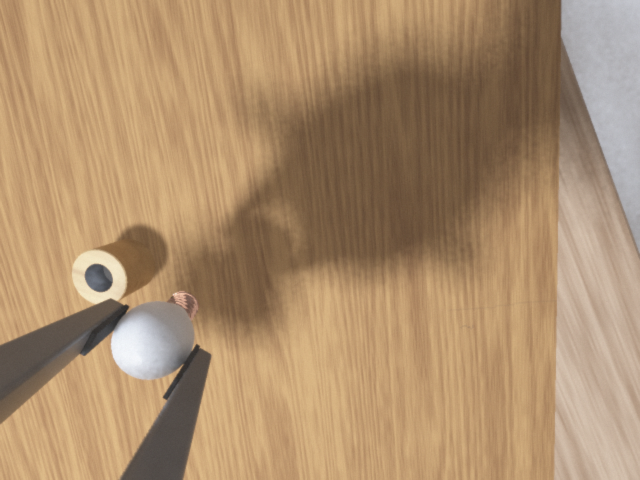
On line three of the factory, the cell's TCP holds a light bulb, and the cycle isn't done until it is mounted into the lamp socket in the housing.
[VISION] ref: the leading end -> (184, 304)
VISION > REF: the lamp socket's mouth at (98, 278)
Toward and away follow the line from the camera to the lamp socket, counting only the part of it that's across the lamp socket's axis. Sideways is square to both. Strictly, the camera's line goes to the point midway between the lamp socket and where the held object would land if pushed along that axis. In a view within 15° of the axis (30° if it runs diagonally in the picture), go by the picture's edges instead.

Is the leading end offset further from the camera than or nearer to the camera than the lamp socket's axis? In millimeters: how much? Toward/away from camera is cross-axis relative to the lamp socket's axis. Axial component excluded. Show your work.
Leading end at (184, 304), lamp socket at (98, 278)
Gap along the axis ≈ 8.7 mm
Pushed straight in, it lands at (194, 297)
Its miss has a component of 69.5 px nearer to the camera
Scale that way ≈ 2.13 px/mm
Offset = 69.5 / 2.13 = 32.6 mm
Answer: Nearer, 32.6 mm
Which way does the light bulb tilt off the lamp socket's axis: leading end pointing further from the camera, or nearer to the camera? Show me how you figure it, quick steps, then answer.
Leading end at (184, 304)
30 mm back along its center line: (149, 344)
If it were straight, that would be at (141, 339)
The difference has a component of 4.1 px nearer to the camera
At about 2.81 px/mm, that's 4.1 / 2.81 = 1.5 mm
Its rear end leans asin(1.5 / 30) = 3° that way, so its leading end points further from the camera
Answer: Further
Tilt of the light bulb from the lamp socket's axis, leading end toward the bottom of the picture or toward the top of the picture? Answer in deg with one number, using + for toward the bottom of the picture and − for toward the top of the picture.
-5
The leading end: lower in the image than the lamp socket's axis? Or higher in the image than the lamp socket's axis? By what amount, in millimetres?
Lower, 26.7 mm
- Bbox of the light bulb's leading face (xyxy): [170, 291, 199, 318]
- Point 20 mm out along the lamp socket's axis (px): (61, 293)
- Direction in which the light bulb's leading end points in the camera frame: [0.01, -0.25, 0.97]
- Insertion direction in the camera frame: [0.10, -0.19, 0.98]
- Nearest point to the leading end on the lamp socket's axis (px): (83, 284)
